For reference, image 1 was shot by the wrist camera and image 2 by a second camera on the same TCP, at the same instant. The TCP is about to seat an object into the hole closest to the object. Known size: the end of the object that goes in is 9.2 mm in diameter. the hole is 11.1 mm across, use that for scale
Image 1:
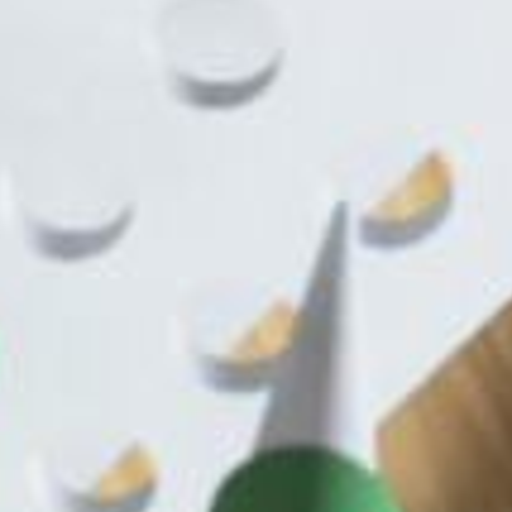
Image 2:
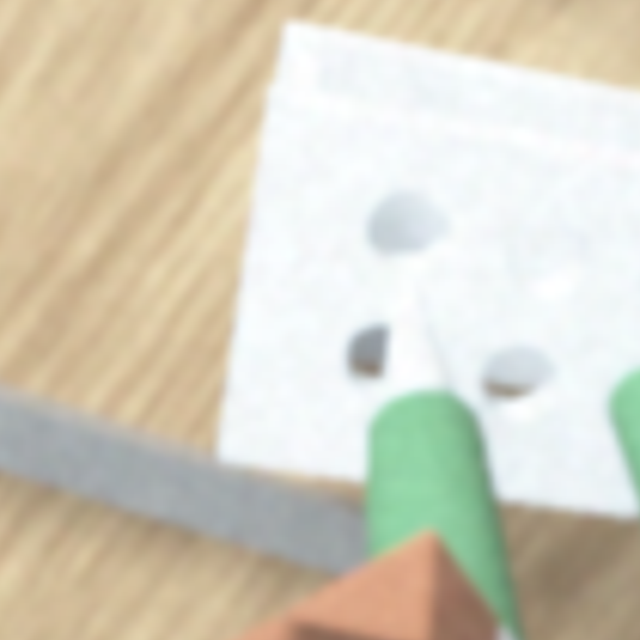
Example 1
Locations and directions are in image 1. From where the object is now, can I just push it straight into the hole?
No. Move the object 3 mm right and 2 mm to the far side. Then guide it straight in.
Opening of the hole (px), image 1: (387, 189)
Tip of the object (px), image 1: (343, 210)
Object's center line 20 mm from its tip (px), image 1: (327, 340)
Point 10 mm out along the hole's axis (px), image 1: (386, 247)
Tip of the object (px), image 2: (406, 283)
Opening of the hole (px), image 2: (407, 230)
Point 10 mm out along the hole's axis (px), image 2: (409, 255)
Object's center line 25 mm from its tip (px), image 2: (416, 366)
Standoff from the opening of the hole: 9 mm
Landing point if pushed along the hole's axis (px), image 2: (405, 261)
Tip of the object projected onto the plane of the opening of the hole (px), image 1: (346, 161)
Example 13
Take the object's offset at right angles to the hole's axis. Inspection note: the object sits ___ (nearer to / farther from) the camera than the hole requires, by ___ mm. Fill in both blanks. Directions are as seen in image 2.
Farther from, 4 mm
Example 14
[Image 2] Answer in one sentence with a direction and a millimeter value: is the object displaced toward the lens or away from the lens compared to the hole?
It is displaced 4 mm away from the lens.
